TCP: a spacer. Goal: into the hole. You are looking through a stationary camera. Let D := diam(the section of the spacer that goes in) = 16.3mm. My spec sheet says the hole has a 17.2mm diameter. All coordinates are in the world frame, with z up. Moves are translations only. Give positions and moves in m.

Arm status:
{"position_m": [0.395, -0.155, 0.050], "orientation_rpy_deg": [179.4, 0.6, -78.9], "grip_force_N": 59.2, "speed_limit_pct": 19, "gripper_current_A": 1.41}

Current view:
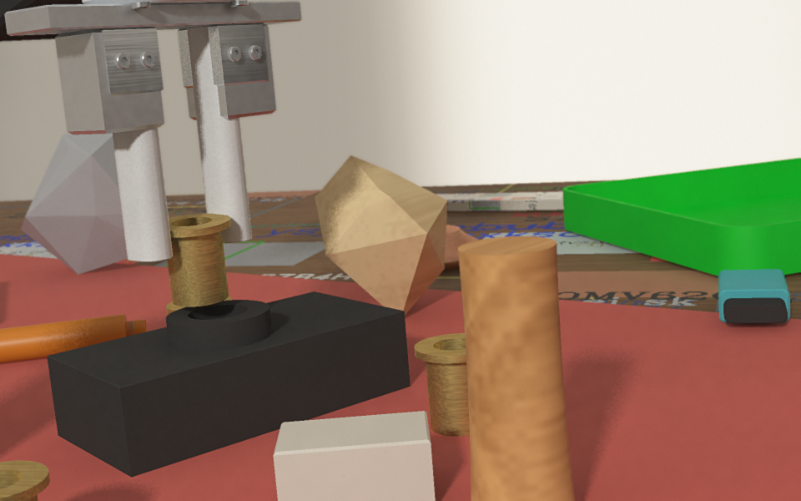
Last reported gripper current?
1.41 A
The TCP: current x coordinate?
0.395 m
